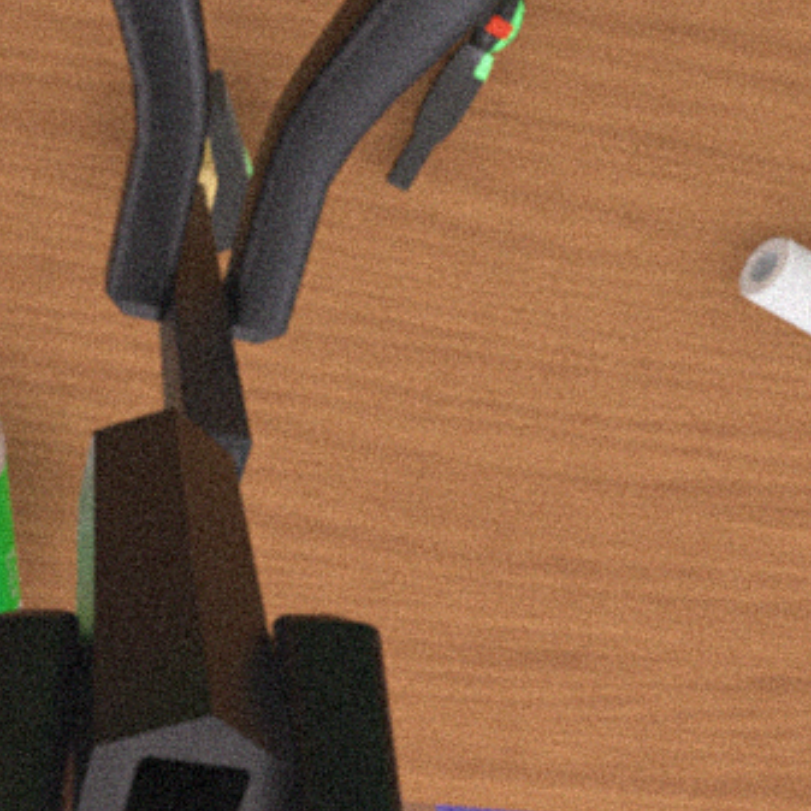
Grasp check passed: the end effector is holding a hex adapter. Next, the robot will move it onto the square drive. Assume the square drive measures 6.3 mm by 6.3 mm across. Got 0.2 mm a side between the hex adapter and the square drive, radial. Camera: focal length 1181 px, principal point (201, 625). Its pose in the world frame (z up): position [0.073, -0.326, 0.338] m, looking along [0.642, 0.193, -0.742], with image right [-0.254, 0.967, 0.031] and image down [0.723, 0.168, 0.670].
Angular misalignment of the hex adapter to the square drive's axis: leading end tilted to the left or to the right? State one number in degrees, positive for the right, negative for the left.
-1.1

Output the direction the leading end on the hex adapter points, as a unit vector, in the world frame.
[0.11, -0.02, -0.99]

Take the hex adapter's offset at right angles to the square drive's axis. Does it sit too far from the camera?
No.

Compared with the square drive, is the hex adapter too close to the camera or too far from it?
Too close

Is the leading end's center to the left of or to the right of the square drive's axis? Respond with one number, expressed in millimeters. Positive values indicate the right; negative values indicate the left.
-4.9

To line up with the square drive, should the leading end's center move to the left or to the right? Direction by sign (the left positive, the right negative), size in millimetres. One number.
-4.9

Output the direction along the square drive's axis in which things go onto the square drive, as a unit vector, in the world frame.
[0.08, 0.00, -1.00]

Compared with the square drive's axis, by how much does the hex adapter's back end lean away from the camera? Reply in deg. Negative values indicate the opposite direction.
-1.2

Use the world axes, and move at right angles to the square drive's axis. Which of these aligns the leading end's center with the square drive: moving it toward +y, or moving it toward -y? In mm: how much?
+y, 5.4 mm

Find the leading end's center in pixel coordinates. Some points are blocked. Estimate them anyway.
(155, 477)

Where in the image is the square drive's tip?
(211, 468)

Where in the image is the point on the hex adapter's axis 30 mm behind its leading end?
(175, 705)

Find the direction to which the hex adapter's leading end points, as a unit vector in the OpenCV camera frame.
[-0.07, -0.59, 0.80]

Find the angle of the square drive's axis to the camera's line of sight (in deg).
30.3°

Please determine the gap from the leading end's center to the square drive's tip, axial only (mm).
4.5 mm

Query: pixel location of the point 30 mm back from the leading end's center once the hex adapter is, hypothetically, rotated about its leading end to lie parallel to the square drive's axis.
(166, 713)

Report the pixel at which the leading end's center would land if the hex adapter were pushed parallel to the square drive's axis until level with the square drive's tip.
(153, 451)
